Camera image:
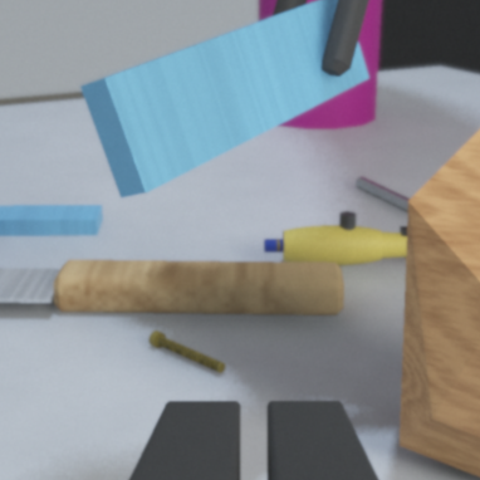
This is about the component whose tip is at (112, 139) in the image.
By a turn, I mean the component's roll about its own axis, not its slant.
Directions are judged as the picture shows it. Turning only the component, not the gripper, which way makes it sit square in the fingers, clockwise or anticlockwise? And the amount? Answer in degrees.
clockwise, 17.7 degrees
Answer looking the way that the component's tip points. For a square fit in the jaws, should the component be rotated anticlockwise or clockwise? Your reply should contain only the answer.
anticlockwise
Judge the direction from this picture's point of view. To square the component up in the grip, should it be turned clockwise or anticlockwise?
clockwise
